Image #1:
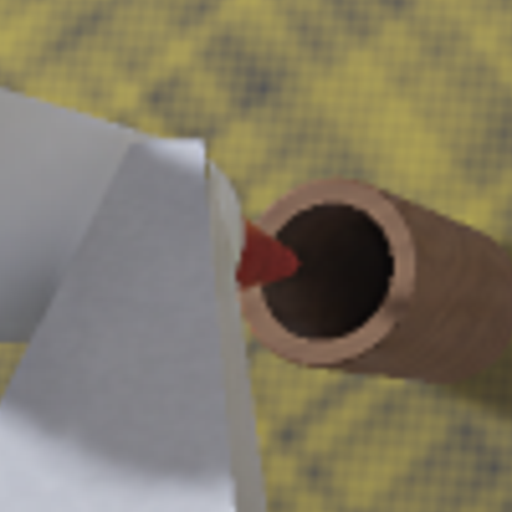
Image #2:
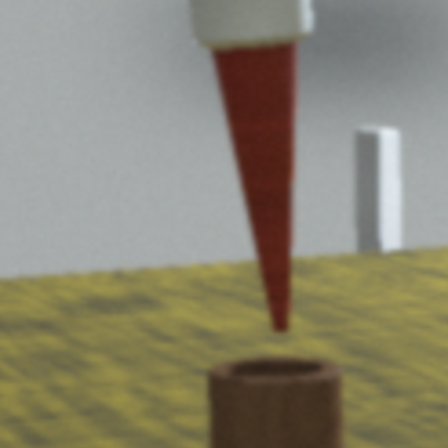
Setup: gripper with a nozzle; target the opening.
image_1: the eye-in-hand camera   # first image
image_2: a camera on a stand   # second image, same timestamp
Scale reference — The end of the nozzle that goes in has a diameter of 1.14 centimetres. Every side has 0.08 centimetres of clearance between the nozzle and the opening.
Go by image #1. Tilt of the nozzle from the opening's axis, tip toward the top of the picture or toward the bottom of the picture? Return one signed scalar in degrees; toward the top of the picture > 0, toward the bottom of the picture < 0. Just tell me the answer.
2

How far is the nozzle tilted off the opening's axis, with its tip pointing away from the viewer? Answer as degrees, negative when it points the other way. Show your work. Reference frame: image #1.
If it were straight, the nozzle would be seen about 21° from end-on
It's seen about 16° from end-on
Its tail end leans 21 - 16 = 5° toward the viewer, so its tip points away from the viewer
Answer: 5

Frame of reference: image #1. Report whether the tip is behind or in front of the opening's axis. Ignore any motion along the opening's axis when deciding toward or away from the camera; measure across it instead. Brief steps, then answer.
Image #1: tip at (286, 264), opening at (327, 271)
Image #2: tip at (281, 330), opening at (275, 368)
Let g be the gap along the axis, d the offset away from image #1's camera, and s the offset downward in image #1
s ≈ 0.4 mm
In image #1 it looks 3.7 mm out along the axis: 0.34 g + 0.94 d = 3.7
In image #2 it looks 5.0 mm out along the axis: 0.98 g + 0.16 d + 0.11 s = 5.0
Solving: g = 4.7 mm, d = 2.2 mm
Answer: behind
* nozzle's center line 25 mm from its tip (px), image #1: (202, 250)
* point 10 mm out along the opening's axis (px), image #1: (290, 261)
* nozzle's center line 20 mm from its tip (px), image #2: (267, 183)
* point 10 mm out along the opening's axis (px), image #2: (273, 294)
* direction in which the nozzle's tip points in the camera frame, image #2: [0.07, 0.96, 0.28]
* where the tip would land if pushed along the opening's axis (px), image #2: (282, 365)
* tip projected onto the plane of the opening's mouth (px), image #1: (303, 268)

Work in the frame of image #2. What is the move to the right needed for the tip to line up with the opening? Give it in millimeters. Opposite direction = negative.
-1.0
